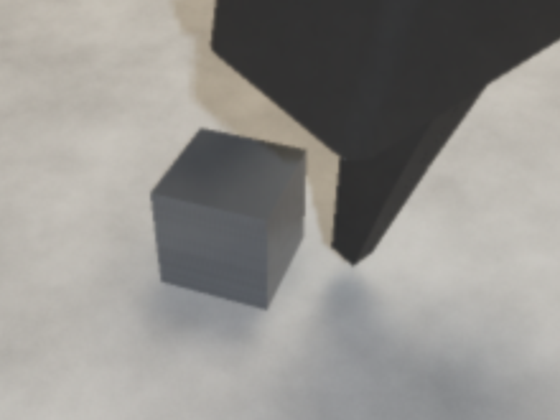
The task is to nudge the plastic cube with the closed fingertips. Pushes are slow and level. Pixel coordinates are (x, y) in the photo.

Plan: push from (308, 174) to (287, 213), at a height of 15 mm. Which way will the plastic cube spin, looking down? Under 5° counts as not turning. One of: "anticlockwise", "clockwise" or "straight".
clockwise
